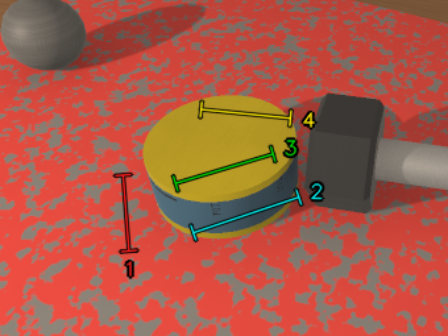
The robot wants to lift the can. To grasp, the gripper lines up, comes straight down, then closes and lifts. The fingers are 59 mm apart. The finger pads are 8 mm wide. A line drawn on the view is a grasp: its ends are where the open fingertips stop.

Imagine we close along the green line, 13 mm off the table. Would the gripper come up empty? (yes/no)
yes
